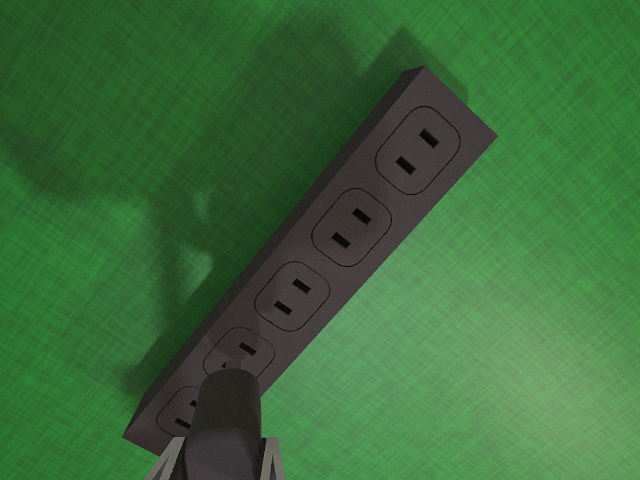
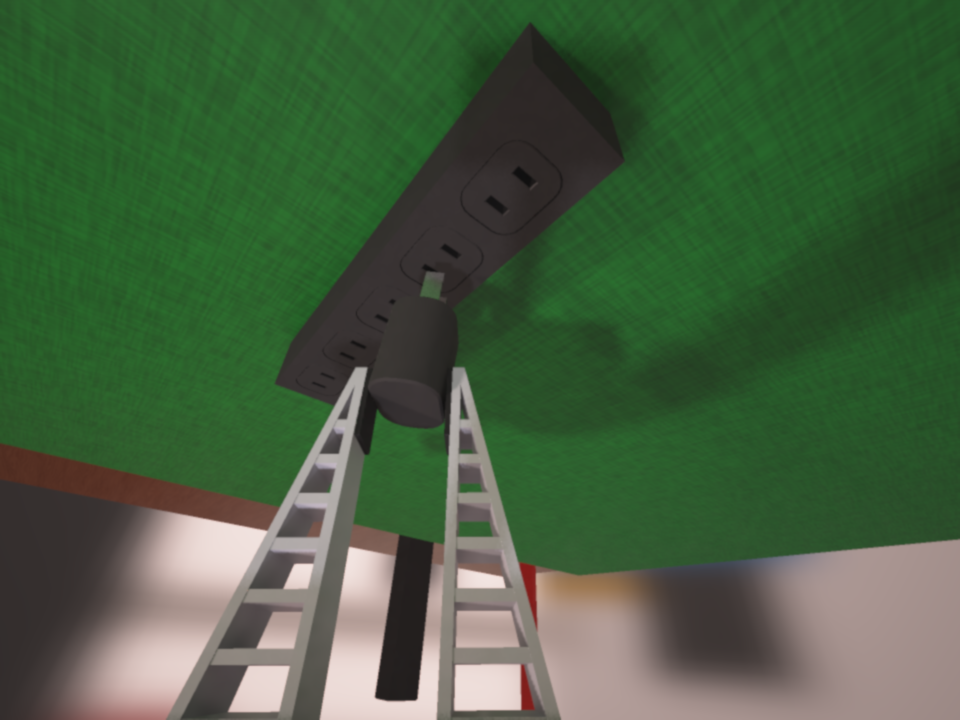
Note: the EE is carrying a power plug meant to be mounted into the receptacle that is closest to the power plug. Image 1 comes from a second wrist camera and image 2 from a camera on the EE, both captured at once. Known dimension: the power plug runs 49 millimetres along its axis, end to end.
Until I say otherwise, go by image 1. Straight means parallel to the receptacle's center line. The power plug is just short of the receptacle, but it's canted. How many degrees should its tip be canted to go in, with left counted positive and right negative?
-3.6°
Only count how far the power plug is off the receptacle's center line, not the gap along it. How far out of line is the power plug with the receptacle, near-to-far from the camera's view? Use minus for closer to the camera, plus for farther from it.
-0.9 mm
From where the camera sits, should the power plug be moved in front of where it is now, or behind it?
behind
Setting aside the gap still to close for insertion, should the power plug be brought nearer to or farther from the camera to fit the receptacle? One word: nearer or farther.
farther
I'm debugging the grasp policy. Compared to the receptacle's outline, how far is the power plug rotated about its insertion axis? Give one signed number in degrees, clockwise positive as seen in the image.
-39.0°
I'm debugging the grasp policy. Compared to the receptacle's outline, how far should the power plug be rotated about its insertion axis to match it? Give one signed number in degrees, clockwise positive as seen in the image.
39.0°
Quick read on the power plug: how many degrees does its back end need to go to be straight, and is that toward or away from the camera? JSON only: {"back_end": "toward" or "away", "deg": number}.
{"back_end": "away", "deg": 4.2}
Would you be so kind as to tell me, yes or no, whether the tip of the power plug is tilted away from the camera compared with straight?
Yes
